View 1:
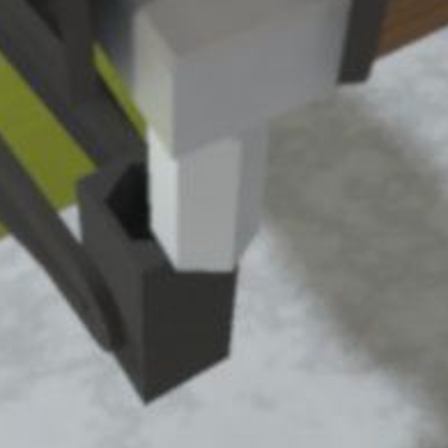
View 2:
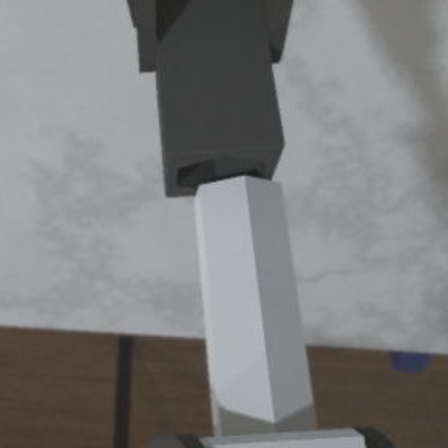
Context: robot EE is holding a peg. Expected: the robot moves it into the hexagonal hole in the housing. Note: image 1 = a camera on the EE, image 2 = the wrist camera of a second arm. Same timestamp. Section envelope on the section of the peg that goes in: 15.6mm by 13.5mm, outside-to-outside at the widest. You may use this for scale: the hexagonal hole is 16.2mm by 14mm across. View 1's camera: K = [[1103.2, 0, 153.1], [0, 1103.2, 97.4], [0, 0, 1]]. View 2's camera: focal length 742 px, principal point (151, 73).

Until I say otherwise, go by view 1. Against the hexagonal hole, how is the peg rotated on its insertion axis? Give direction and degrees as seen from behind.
Clockwise 4°
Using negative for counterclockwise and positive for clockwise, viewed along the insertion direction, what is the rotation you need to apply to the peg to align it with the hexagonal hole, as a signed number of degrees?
-4°
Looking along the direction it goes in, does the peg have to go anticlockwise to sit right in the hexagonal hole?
Yes
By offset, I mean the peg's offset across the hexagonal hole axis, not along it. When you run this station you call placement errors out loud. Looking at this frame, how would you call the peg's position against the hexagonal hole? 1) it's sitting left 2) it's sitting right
2
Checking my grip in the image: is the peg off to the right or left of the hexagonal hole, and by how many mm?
Right, 7 mm
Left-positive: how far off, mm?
-7 mm
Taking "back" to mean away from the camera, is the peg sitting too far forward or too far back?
too far forward
